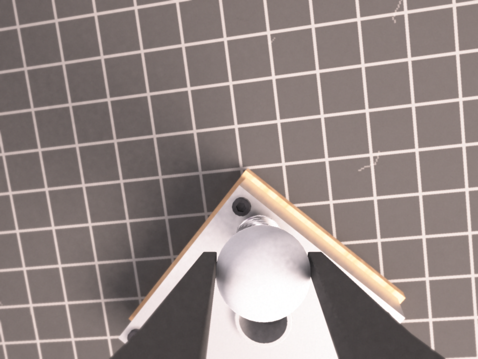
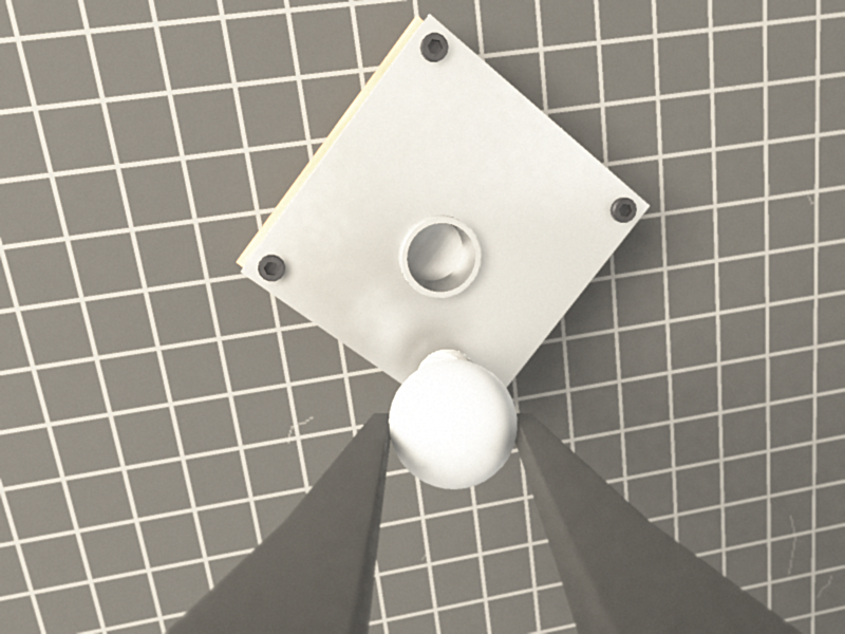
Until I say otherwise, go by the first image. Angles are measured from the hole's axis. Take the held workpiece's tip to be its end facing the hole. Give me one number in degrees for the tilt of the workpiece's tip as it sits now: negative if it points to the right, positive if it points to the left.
+9°

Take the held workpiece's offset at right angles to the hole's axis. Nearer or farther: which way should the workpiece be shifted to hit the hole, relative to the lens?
Farther

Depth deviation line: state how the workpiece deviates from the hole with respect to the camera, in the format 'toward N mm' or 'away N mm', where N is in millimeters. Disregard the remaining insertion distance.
toward 30.0 mm

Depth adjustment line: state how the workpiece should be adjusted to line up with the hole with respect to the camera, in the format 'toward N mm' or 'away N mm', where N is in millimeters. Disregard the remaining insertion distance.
away 30.0 mm

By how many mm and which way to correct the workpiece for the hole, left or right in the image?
11.0 mm right
